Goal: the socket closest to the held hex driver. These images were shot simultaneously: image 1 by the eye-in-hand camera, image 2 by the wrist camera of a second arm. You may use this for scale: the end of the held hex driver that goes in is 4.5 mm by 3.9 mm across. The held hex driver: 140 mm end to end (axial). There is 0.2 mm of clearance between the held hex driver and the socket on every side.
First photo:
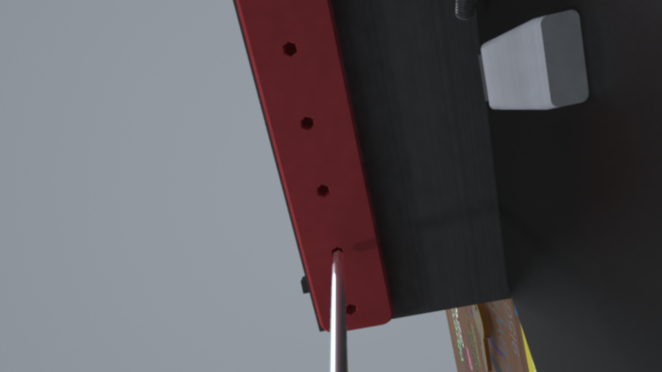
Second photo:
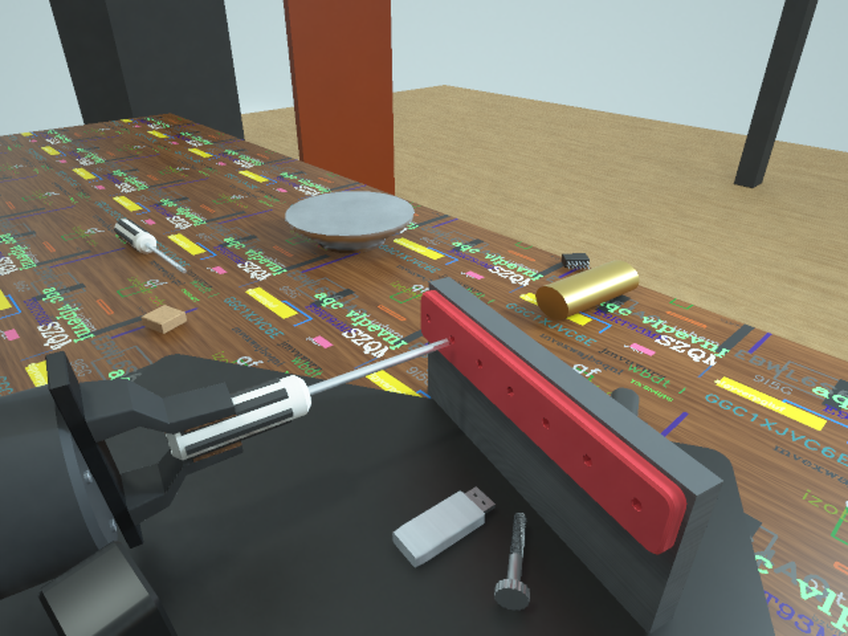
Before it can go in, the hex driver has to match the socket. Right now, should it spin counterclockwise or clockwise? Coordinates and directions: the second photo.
counterclockwise

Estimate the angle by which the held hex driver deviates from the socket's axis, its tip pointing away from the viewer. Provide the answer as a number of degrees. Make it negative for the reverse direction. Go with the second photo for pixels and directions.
2

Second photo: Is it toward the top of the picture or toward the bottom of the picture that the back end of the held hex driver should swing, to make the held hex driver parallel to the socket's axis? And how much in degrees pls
2 deg up

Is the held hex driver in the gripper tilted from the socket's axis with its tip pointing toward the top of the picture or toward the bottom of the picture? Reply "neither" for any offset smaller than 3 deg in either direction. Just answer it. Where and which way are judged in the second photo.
neither

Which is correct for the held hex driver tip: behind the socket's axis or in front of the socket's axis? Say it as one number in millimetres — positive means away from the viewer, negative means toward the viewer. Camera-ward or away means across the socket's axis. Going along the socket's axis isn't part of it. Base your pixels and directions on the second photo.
-0.1
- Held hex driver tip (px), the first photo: (338, 255)
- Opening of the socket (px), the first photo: (337, 252)
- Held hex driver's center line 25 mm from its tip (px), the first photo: (338, 287)
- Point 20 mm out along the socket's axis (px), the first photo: (337, 279)
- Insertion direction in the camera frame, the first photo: [0.02, -0.30, 0.95]
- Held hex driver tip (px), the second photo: (447, 342)
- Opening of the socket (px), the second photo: (452, 339)
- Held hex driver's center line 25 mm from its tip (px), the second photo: (406, 356)
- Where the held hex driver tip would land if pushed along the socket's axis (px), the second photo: (452, 340)
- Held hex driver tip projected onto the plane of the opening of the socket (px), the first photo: (338, 251)
